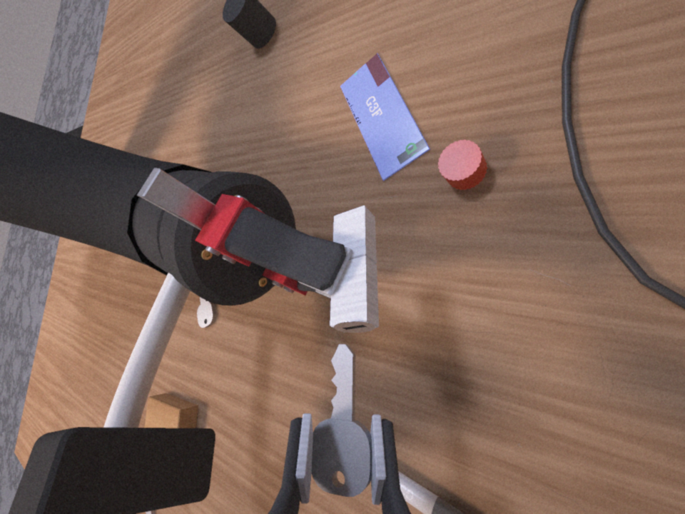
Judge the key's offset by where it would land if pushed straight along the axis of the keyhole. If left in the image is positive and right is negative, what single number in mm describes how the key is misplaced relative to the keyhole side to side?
+3 mm
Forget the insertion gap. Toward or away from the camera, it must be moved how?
Toward the camera
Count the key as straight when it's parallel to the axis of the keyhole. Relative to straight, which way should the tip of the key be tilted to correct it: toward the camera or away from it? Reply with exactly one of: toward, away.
away
